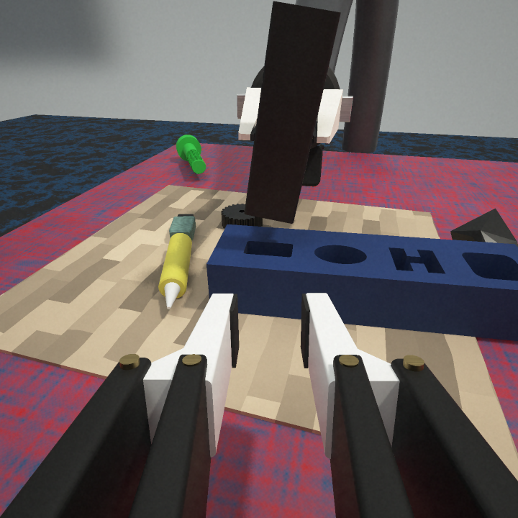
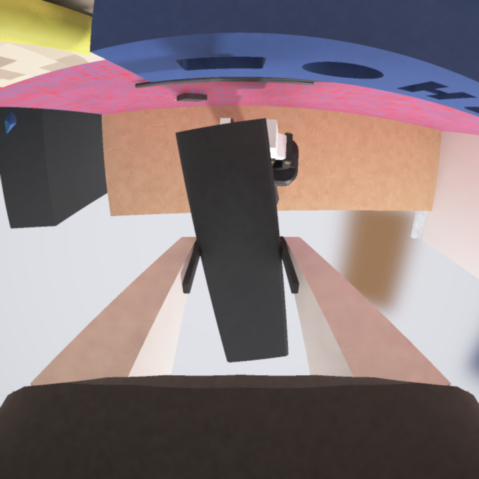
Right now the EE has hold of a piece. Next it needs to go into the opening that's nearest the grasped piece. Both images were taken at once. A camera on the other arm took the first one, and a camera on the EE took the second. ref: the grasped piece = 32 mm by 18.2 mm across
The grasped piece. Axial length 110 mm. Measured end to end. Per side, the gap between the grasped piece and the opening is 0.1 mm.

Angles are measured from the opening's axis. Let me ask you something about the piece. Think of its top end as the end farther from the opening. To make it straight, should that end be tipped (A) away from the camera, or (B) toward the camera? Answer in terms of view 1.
A
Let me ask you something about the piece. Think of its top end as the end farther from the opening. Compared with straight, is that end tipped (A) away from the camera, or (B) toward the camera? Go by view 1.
B
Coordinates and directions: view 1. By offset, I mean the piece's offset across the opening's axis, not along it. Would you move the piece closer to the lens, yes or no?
Yes
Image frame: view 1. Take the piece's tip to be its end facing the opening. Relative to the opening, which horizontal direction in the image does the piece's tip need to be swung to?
Right
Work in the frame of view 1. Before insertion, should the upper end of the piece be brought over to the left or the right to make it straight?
left
